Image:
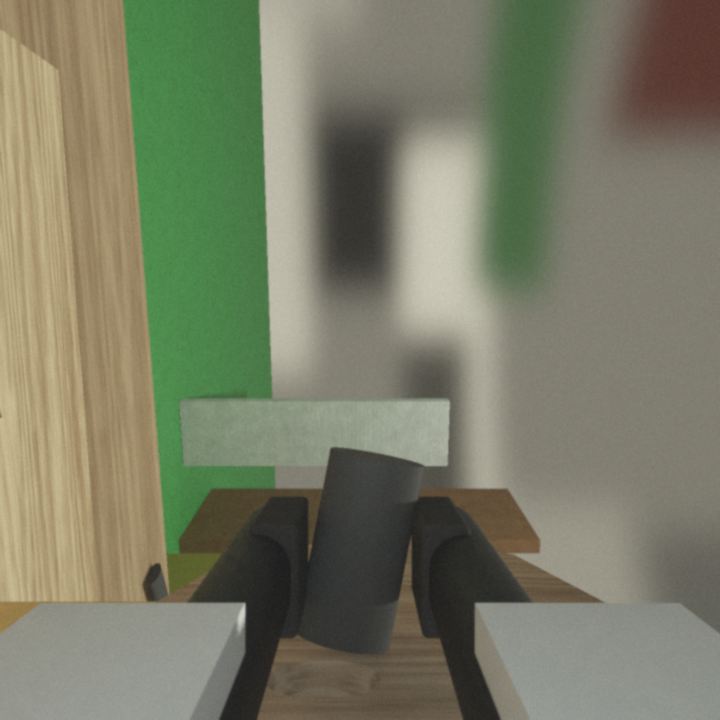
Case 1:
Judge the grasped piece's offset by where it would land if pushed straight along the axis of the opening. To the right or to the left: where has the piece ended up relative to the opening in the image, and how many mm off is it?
To the right, 3.9 mm
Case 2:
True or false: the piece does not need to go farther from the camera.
True
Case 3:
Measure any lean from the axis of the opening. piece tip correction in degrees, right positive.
11
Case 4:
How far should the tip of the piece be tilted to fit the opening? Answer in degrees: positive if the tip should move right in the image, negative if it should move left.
+11°
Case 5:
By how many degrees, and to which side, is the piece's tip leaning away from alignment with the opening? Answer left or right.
11 degrees, left
